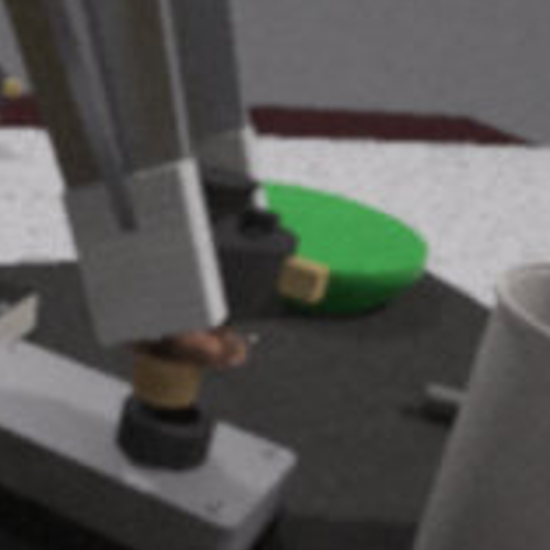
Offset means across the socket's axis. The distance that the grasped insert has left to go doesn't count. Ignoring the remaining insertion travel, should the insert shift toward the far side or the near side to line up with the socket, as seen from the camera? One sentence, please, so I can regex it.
It should shift toward the far side.

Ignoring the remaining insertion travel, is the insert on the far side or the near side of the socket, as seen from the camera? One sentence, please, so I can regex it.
It is on the near side.

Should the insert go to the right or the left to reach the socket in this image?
The right

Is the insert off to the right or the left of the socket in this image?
The left
